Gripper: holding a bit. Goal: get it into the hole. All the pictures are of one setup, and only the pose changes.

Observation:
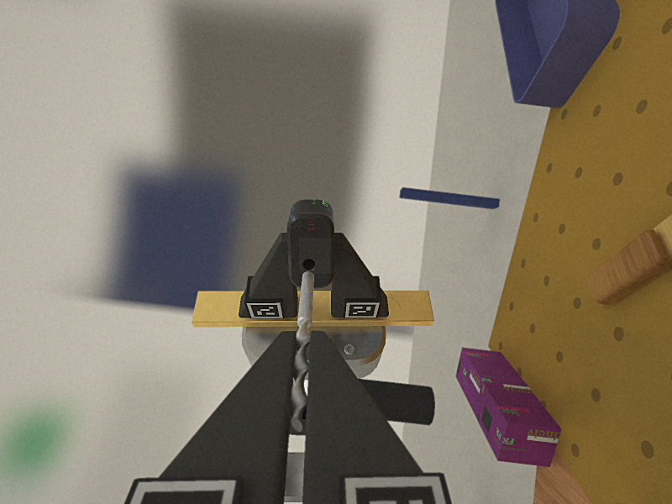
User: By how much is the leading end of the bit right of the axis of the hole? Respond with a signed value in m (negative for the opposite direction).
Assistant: 0.0000

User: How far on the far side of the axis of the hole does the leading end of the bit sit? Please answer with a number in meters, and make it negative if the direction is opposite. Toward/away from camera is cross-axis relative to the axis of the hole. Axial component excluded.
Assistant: 0.0000
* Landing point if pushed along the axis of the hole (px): [309, 264]
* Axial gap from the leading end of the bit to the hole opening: 0.0086 m

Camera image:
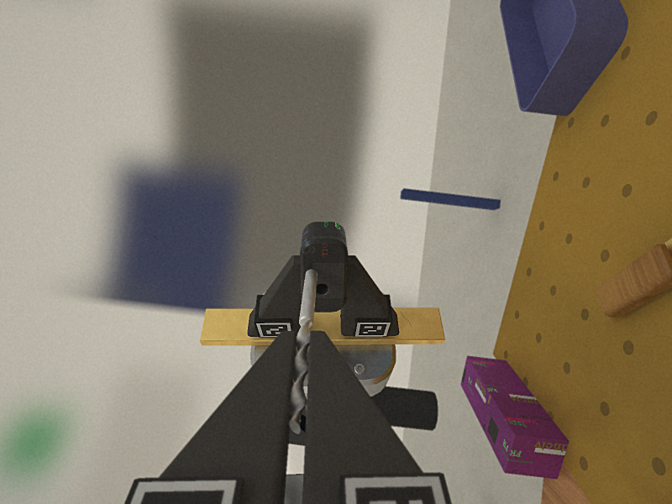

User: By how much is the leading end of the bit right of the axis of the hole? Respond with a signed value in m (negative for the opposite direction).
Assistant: -0.0038

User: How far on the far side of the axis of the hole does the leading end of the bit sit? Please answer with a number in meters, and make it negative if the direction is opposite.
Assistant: -0.0076
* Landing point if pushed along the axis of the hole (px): [311, 270]
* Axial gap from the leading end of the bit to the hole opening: 0.0028 m

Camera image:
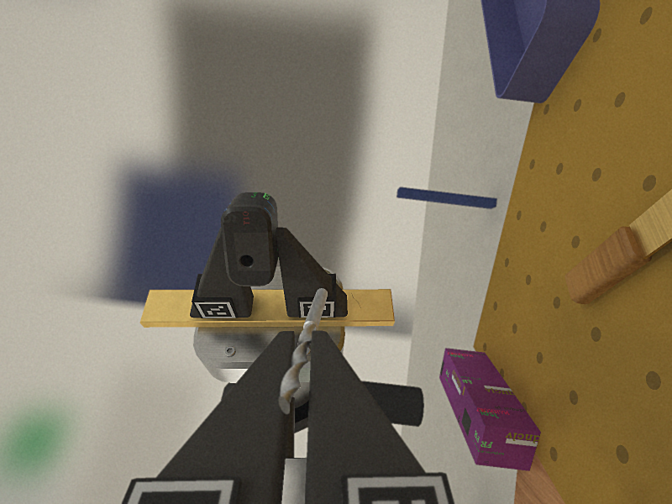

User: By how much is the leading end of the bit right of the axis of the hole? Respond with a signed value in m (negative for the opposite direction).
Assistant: 0.0273

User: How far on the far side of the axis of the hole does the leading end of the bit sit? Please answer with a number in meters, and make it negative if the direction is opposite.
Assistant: 0.0051
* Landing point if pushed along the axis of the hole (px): [322, 288]
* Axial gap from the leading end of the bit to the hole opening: 0.0034 m

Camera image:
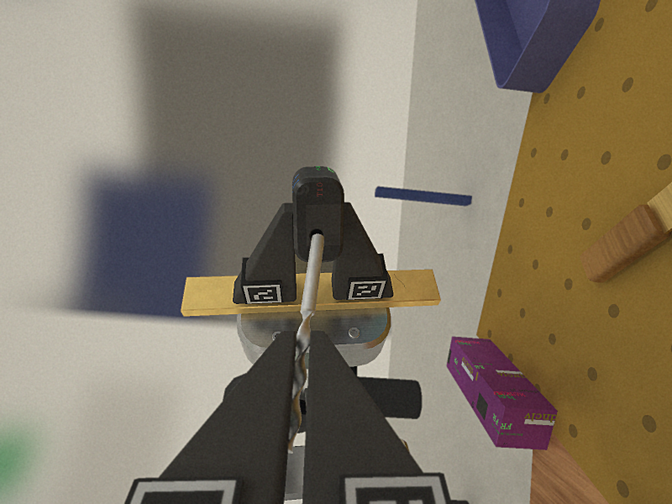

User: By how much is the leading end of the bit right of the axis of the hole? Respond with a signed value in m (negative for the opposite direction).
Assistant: 0.0004

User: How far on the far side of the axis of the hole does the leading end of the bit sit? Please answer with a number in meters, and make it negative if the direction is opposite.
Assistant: -0.0013
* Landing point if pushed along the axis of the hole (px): [317, 231]
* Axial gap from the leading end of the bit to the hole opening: 0.0049 m

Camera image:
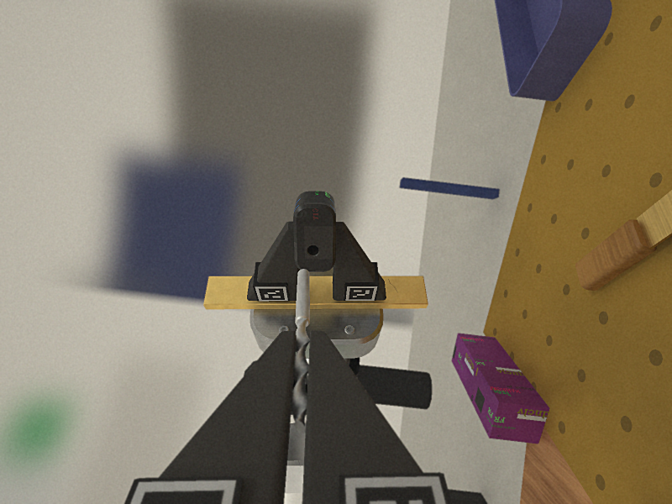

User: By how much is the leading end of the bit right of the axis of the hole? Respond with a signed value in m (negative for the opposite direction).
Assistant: -0.0029

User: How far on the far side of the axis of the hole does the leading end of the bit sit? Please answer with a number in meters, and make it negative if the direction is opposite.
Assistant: -0.0025
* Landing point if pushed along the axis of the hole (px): [306, 244]
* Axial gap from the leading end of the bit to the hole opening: 0.0236 m
